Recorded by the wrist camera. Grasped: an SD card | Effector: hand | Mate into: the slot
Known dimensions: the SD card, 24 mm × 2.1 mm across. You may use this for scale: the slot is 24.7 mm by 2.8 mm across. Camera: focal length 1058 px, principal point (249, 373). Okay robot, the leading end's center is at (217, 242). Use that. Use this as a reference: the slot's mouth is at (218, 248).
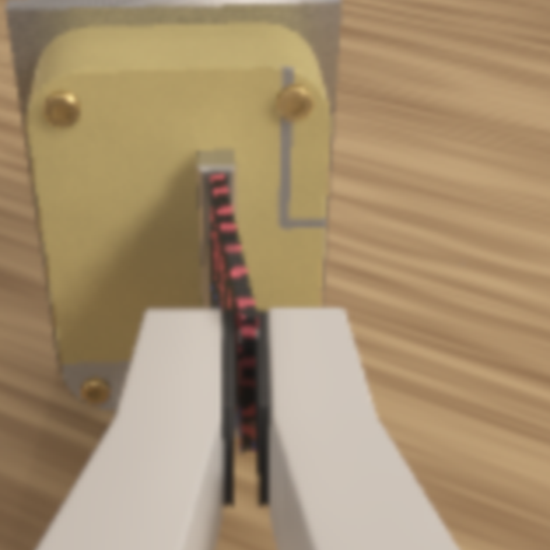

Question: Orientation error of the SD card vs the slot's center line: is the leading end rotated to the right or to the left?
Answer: Left

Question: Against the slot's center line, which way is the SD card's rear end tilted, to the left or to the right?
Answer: Right

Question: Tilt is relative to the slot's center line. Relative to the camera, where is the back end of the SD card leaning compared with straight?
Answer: Away from the camera

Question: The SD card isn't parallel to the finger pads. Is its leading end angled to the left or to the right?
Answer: Left

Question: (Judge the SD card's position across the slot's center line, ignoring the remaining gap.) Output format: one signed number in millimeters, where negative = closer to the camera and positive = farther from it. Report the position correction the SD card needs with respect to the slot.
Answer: 1.6
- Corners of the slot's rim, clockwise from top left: (207, 176), (227, 175), (228, 314), (211, 314)
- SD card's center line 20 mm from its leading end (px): (236, 328)
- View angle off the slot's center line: 33.3°

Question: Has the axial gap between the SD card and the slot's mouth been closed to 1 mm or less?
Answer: Yes
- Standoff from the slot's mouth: 0.8 mm
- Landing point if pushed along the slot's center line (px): (217, 240)
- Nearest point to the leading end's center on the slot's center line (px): (219, 251)
